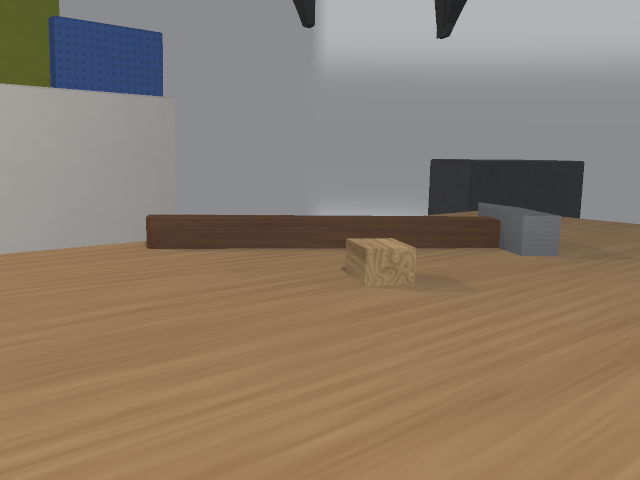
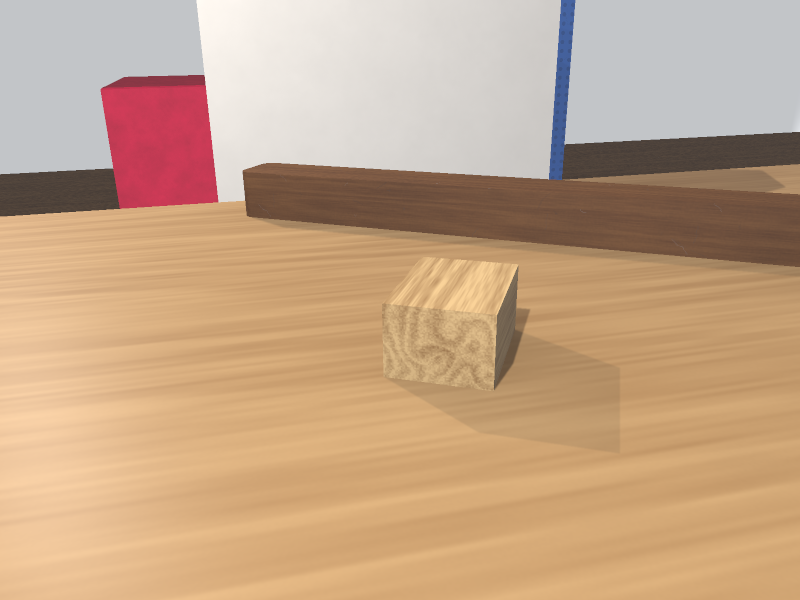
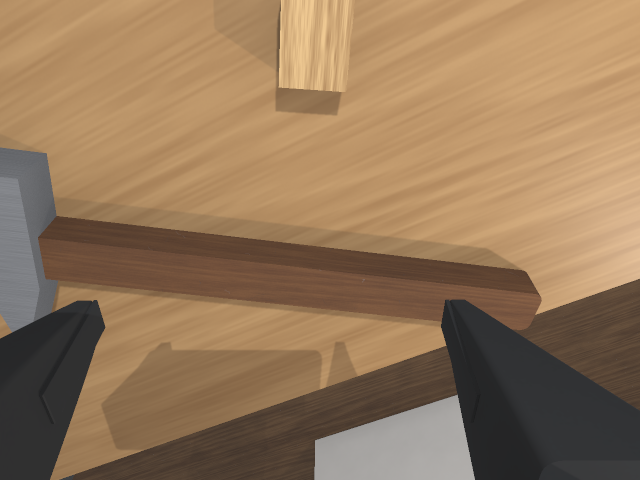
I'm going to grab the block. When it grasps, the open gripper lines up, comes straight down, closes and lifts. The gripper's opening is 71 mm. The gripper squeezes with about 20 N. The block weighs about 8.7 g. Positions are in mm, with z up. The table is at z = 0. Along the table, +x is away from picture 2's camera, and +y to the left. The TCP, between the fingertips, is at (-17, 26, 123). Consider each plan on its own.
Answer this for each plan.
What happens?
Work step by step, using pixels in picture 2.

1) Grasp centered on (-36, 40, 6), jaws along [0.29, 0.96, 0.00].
Open fingertips: (326, 297) and (604, 326)
Their height above the table: 6 mm
Way in: clear.
The fingers overlap it by 12 mm from their tips.
Width at the pads: 24 mm
Once gripped, the pads press on it head-on.
Weight: about 8.7 g
Center of mass: (454, 317), 11 mm horizontally from the middle of where it's gripped
The pads can hold that.
Answer: It's held firmly, and lifts cleanly.

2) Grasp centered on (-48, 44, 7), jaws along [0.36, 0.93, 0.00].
Open fingertips: (308, 308) and (599, 349)
Their height above the table: 7 mm
Way in: clear.
The fingers overlap it by 11 mm from their tips.
Width at the pads: 24 mm
Once gripped, the pads press on it head-on.
Weight: about 8.7 g
Center of mass: (454, 317), 2 mm horizontally from the middle of where it's gripped
The pads can hold that.
Answer: It's held firmly, and lifts cleanly.

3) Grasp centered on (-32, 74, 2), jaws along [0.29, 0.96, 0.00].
Open fingertips: (205, 306) and (461, 334)
Their height above the table: 2 mm
Way in: a finger hits the block at (468, 272).
Answer: A finger hits the block on the way in.

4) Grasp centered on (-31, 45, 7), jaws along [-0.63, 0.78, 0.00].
Open fingertips: (319, 336) and (527, 270)
Their height above the table: 7 mm
Way in: clear.
The fingers overlap it by 10 mm from their tips.
They meet a corner or a slope.
That's too steep for friction to hold.
Answer: It slips out as the fingers close.

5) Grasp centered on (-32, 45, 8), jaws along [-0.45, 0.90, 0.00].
Open fingertips: (306, 325) and (550, 277)
Their height above the table: 8 mm
Way in: clear.
The fingers overlap it by 10 mm from their tips.
They meet a corner or a slope.
That's too steep for friction to hold.
Answer: It slips out as the fingers close.

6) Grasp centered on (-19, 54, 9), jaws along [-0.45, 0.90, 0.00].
Open fingertips: (277, 298) and (511, 257)
Their height above the table: 9 mm
Way in: clear.
Between the pads: nothing. They close 6 mm to the side of it.
Answer: The fingers miss it, and close on air.

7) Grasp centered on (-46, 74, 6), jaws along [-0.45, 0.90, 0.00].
Open fingertips: (162, 359) and (447, 302)
Their height above the table: 6 mm
Way in: a finger hits the block at (445, 260).
Answer: A finger hits the block on the way in.

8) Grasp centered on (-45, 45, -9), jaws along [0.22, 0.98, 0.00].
Open fingertips: (303, 367) and (588, 393)
Their height above the table: -9 mm
Way in: a finger hits the table at (305, 333).
Answer: A finger hits the table on the way in.
